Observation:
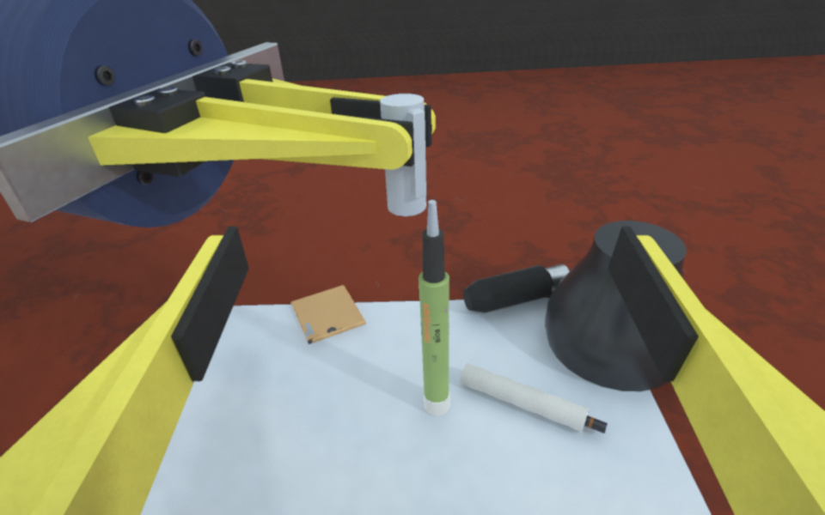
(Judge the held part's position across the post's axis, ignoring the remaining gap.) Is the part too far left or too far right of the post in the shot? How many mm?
Left, 7.3 mm
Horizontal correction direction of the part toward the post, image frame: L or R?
R
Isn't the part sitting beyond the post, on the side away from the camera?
No
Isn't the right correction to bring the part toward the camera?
No
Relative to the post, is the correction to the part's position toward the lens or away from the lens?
Away from the lens
